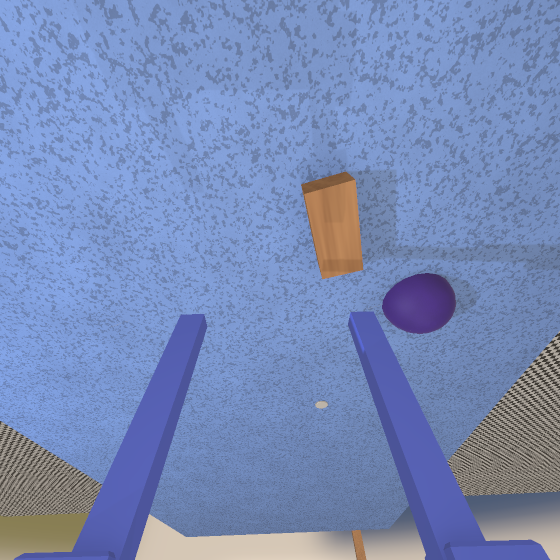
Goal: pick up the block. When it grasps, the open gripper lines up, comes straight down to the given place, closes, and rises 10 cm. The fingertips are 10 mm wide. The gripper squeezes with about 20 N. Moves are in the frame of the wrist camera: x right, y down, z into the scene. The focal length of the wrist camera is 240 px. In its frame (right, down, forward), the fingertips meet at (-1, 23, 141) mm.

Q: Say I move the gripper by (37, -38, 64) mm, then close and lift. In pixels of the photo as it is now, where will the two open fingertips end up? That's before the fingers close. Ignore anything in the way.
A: (272, 262) and (370, 261)

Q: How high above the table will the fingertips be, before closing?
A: 18 mm

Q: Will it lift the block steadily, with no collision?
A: Yes

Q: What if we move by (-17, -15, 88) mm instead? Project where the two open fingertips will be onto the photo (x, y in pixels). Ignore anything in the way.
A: (217, 288) and (305, 287)

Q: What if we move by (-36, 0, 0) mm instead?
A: (144, 319) and (287, 317)
